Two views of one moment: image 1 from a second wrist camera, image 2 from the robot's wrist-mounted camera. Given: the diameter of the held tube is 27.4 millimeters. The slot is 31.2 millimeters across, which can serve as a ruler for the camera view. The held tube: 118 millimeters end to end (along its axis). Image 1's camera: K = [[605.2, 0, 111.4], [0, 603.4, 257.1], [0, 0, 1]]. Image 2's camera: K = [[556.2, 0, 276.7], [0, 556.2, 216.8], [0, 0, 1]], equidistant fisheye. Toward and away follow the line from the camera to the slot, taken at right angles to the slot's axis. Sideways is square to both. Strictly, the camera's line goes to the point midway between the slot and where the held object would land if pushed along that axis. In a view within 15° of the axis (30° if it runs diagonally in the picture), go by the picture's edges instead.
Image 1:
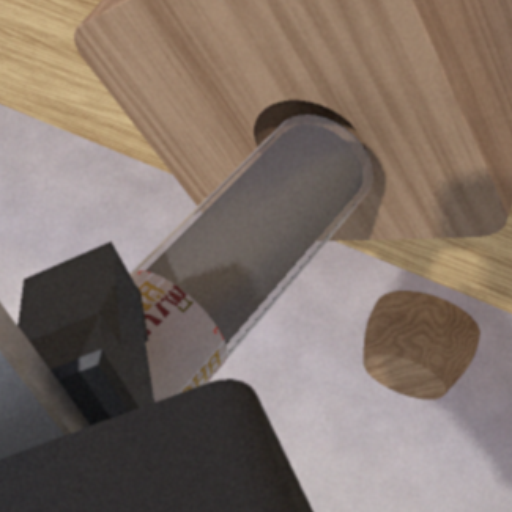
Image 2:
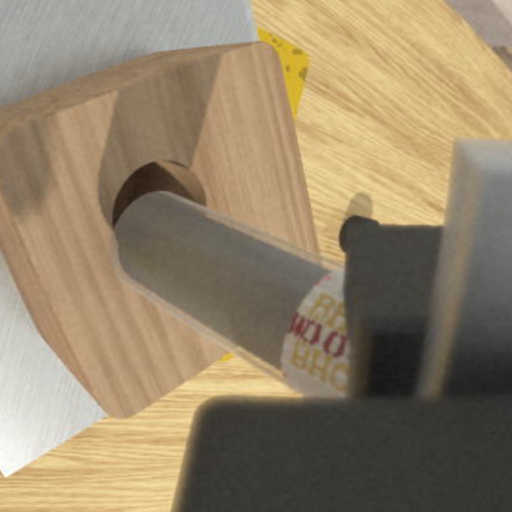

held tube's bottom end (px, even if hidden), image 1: [322, 160]
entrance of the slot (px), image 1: [307, 146]
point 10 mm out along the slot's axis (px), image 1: [292, 171]
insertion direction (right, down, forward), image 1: [0.52, -0.75, 0.40]
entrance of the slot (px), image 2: [161, 214]
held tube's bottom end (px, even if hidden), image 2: [150, 239]
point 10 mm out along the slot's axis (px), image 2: [179, 221]
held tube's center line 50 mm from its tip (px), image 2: [292, 313]
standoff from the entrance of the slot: 8.7 mm
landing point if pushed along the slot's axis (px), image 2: [136, 232]
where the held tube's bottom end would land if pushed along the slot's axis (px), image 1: [335, 136]
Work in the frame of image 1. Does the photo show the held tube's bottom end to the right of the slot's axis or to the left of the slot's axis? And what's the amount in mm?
right, 5.1 mm
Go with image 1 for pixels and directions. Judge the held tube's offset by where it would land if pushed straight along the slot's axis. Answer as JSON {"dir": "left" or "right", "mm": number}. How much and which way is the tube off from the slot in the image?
{"dir": "right", "mm": 5.1}
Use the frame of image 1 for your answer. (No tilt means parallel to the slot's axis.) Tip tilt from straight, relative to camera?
2° away from the camera.
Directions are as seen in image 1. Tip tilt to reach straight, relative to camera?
2° toward the camera.
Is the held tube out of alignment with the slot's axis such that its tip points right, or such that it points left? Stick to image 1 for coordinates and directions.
right
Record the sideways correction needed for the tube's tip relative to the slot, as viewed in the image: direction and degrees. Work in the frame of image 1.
Left, 10°
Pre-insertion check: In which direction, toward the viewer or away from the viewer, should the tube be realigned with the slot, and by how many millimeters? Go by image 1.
Away from the viewer, 7.8 mm
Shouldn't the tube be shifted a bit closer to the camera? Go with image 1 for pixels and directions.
No
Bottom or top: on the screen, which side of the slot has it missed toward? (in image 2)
bottom
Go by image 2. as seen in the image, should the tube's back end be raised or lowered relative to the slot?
it should be raised.
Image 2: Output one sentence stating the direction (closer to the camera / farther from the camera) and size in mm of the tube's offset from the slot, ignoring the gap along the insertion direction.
The tube is 5.4 mm closer to the camera.
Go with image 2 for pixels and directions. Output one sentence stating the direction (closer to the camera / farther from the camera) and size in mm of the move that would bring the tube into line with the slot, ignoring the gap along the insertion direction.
Move it 5.4 mm farther from the camera.
